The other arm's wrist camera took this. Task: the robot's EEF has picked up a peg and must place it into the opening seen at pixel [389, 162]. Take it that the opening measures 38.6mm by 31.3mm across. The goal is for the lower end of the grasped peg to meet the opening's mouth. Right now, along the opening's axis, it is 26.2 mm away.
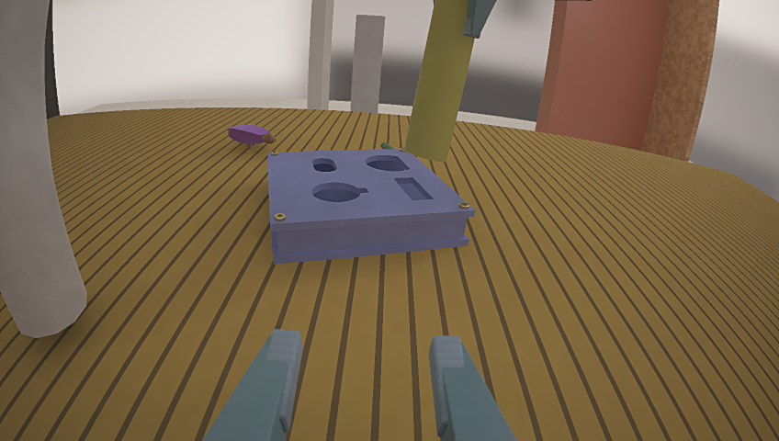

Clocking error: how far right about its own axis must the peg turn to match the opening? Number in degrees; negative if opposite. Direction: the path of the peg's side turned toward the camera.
24

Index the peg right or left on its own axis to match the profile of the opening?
Right

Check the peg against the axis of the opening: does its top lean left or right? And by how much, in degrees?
Right, 6°

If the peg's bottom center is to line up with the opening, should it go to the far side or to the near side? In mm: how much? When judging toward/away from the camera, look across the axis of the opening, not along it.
Unclear from this view: probably between 48.0 mm to the far side and 59.0 mm to the far side. A closer look or another angle would help.

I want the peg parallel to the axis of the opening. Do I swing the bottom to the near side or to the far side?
Far side

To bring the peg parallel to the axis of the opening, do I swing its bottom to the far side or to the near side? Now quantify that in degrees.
Far side, 4°
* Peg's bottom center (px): x=430, y=153
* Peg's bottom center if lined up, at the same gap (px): x=392, y=130
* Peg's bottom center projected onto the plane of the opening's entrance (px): x=425, y=191
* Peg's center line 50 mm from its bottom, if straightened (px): x=439, y=75
